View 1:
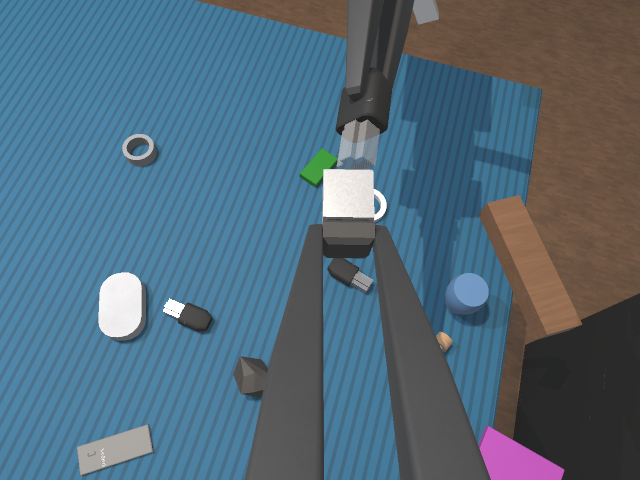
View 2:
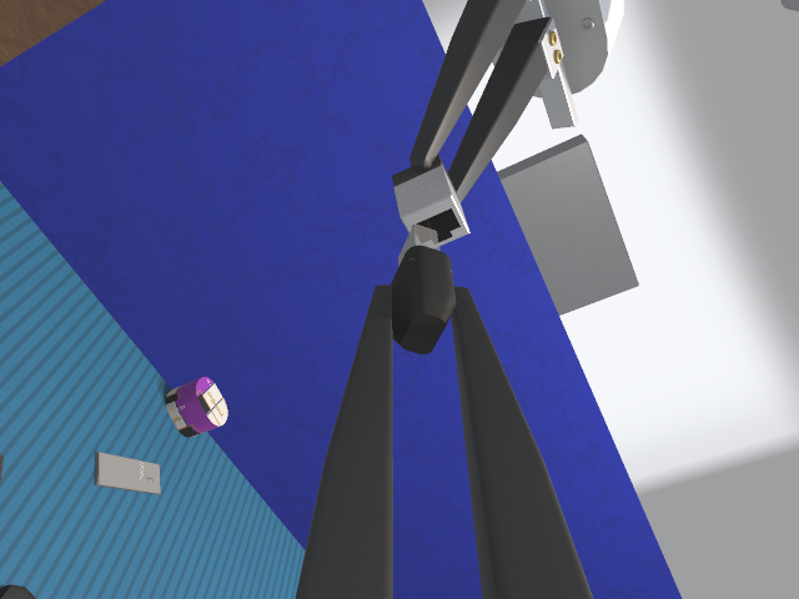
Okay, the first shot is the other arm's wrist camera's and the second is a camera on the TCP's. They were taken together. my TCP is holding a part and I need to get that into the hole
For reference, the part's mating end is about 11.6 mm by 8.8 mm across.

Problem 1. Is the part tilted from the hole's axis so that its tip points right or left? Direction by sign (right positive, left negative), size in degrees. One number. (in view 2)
5
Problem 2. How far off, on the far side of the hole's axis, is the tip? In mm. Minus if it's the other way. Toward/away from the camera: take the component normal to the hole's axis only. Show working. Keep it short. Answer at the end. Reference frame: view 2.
View 2: tip at (417, 243), hole at (436, 226)
View 1: tip at (355, 166), hole at (346, 180)
Let g be the gap along the axis, d the offset away from view 2's camera, and s the offset to the right in view 2
s ≈ -6.2 mm
In view 2 it looks 3.1 mm out along the axis: 0.61 g + 0.79 d + 0.02 s = 3.1
In view 1 it looks 4.7 mm out along the axis: 0.89 g - 0.06 d + 0.45 s = 4.7
Solving: g = 8.3 mm, d = -2.3 mm
Answer: -2.3
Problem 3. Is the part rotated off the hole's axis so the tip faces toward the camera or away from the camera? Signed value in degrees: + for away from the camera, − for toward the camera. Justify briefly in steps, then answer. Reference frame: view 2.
Tip at (417, 243)
30 mm back along its center line: (421, 312)
If it were straight, that would be at (435, 321)
The difference has a component of 11.1 px toward the camera
At about 2.96 px/mm, that's 11.1 / 2.96 = 3.8 mm
Its tail end leans asin(3.8 / 30) = 7° that way, so its tip points away from the camera
Answer: 7
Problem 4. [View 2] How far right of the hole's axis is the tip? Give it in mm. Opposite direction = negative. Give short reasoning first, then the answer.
Tip at (417, 243), hole at (436, 226)
Gap along the axis ≈ 8.3 mm
Pushed straight in, it lands at (413, 225)
Its miss has a component of 22.0 px left
Scale that way ≈ 3.53 px/mm
Offset = 22.0 / 3.53 = 6.2 mm
Answer: -6.2
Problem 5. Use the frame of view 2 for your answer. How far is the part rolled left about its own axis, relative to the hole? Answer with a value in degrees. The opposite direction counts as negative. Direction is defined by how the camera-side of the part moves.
44
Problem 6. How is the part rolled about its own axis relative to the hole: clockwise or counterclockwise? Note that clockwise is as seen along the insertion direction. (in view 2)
Counterclockwise
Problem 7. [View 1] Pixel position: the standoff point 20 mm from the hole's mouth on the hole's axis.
(346, 126)
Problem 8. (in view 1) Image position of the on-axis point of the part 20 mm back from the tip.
(362, 118)
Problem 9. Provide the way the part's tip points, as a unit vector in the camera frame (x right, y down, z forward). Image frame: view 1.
[-0.15, 0.90, -0.41]
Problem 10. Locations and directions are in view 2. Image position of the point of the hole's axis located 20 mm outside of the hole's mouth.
(448, 271)
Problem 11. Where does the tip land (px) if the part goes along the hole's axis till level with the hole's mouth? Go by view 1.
(356, 188)
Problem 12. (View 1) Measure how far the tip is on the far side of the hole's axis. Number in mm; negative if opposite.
5.9
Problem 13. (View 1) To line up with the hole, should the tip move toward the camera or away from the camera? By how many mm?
5.9 mm toward
